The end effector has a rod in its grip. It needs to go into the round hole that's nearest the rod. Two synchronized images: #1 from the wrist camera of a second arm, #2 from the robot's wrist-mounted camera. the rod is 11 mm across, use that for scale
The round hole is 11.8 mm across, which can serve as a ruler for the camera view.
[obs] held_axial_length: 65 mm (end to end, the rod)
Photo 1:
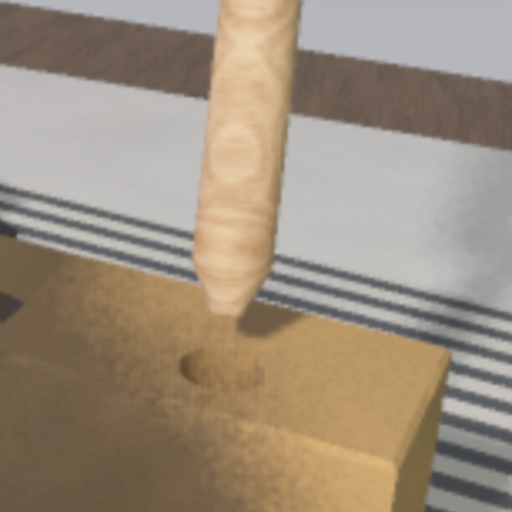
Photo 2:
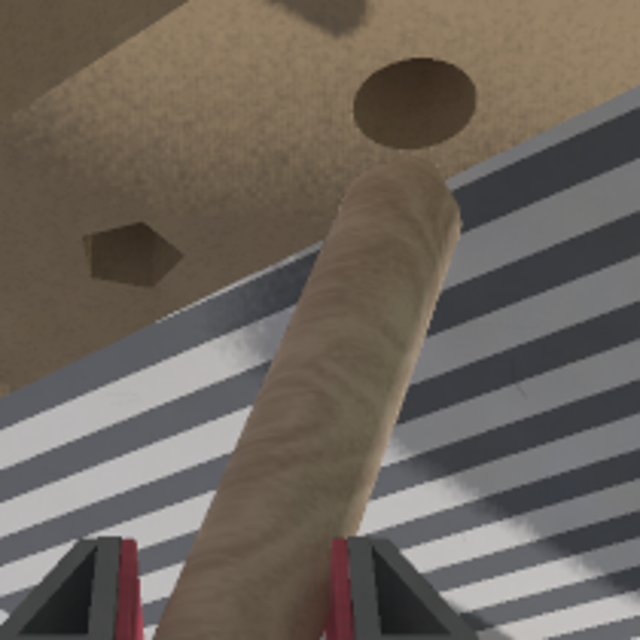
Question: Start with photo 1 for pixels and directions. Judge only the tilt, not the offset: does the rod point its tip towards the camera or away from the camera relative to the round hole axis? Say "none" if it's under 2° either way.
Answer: towards
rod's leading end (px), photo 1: (226, 313)
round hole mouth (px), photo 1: (221, 369)
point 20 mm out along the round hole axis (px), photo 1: (236, 237)
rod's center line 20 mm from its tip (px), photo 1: (242, 166)
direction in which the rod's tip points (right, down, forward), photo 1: [-0.11, 0.99, 0.00]
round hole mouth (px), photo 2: (414, 105)
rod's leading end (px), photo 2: (416, 176)
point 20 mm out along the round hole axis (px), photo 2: (426, 275)
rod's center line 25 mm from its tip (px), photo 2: (349, 350)
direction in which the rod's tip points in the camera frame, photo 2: [0.30, -0.75, 0.59]
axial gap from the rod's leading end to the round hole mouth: 8.6 mm
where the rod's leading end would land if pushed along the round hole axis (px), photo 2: (411, 106)
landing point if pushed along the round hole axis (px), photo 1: (220, 368)
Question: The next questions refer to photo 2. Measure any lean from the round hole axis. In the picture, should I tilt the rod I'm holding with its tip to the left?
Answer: Yes
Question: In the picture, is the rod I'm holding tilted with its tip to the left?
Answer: No
